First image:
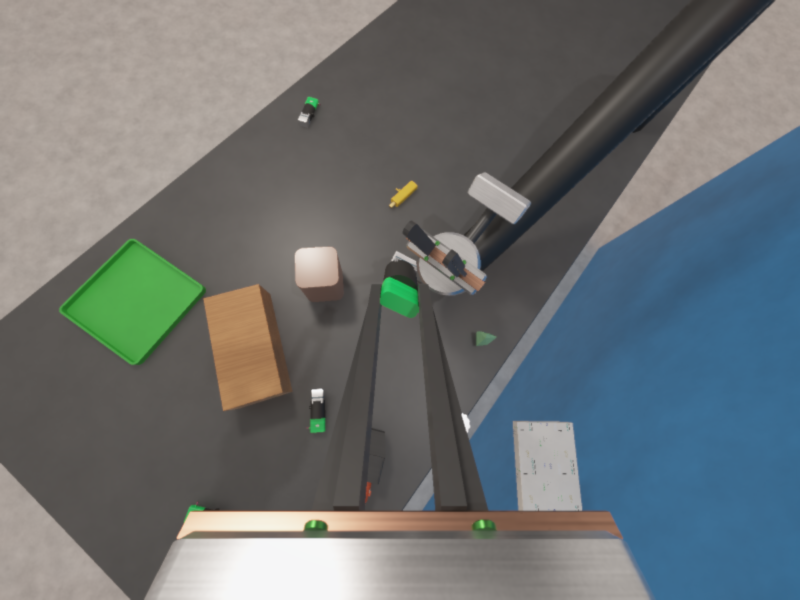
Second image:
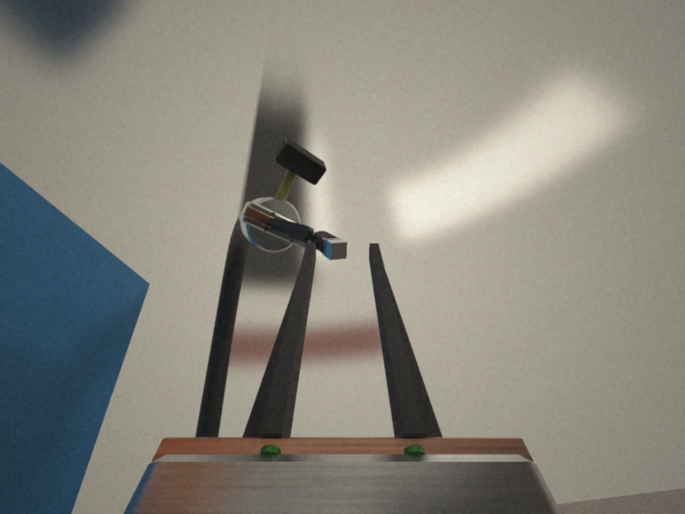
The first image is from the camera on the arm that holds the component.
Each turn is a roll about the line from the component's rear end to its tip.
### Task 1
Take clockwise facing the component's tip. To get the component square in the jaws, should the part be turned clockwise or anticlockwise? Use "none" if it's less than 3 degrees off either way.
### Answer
clockwise

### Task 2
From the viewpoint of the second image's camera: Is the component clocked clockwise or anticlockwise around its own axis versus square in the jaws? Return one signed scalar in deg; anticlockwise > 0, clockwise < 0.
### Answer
28

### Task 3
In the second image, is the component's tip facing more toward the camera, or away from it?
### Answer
toward

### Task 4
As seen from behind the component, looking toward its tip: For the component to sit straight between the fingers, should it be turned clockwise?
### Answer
no
